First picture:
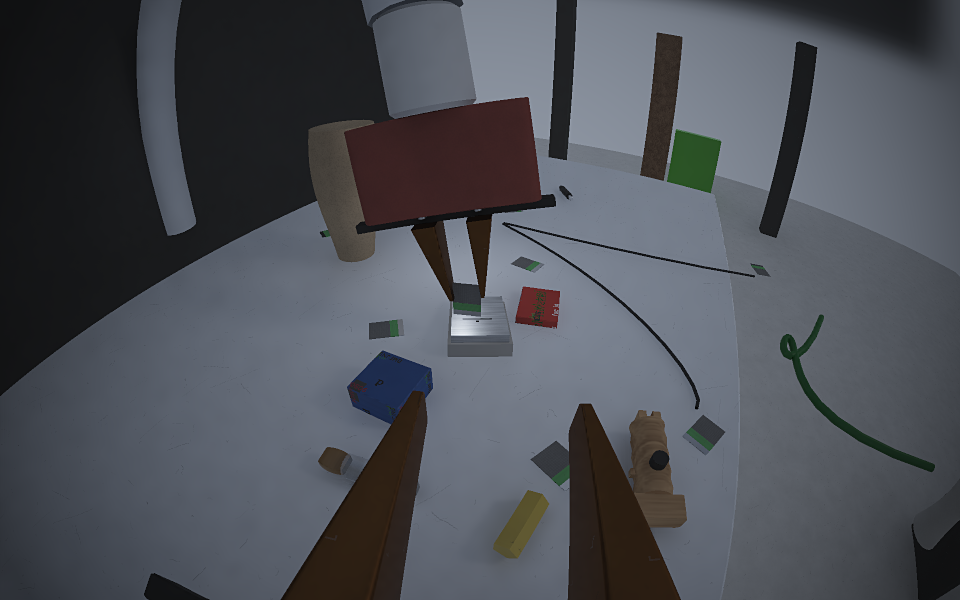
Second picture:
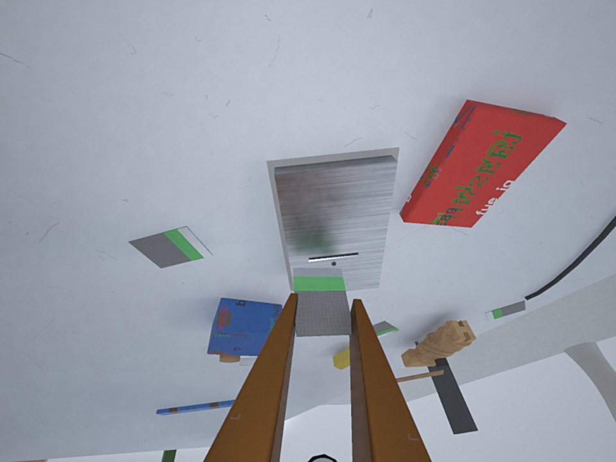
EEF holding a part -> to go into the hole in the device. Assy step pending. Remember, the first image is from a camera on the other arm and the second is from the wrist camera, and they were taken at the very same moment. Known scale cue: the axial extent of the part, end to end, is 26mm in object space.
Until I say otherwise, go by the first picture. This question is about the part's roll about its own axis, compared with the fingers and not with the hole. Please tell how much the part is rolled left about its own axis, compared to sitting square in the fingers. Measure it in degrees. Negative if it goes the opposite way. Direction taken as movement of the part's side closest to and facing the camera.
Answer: 7
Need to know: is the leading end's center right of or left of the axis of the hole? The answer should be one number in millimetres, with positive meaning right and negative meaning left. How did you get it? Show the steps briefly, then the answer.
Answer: Leading end at [467, 315], hole at [477, 318]
Gap along the axis ≈ 3.9 mm
Pushed straight in, it lands at [467, 320]
Its miss has a component of 10.1 px left
Scale that way ≈ 1.42 px/mm
Offset = 10.1 / 1.42 = 7.1 mm
Final answer: -7.1
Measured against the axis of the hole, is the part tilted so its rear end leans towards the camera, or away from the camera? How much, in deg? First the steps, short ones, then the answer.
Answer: Leading end at [467, 315]
20 mm back along its center line: [466, 291]
If it were straight, that would be at [467, 288]
The difference has a component of 2.2 px towards the camera
At about 0.61 px/mm, that's 2.2 / 0.61 = 3.6 mm
Its rear end leans asin(3.6 / 20) = 10° that way, so its leading end points away from the camera
Final answer: towards, 10°
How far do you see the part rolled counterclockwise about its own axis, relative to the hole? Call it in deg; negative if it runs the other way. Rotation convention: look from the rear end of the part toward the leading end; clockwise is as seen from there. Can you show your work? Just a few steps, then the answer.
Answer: Across its leading end, its midline runs from [453, 313] to [480, 316]
Matched to the hole, that would run from [453, 315] to [480, 314]
So it's rolled about 11° clockwise
Final answer: -11
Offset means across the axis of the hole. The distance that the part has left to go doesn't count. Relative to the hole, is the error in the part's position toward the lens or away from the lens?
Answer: Toward the lens
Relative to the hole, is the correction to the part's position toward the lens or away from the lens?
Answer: Away from the lens
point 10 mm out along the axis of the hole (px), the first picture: [477, 306]
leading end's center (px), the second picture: [317, 268]
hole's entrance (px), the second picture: [333, 256]
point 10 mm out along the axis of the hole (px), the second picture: [338, 275]
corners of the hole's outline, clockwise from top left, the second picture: [308, 258], [358, 252], [358, 255], [309, 260]
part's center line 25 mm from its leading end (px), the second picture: [325, 332]
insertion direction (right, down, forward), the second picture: [-0.08, -0.60, 0.79]
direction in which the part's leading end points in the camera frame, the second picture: [-0.08, -0.73, 0.67]
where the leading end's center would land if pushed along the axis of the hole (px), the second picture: [316, 261]
